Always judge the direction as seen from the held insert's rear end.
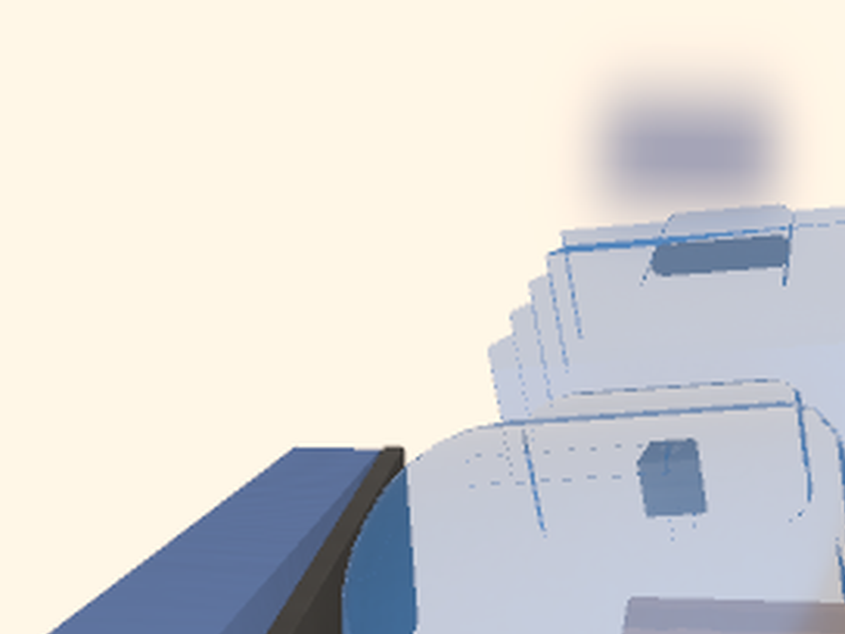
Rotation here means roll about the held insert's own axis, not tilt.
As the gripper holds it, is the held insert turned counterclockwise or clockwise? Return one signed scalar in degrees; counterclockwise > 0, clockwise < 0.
8
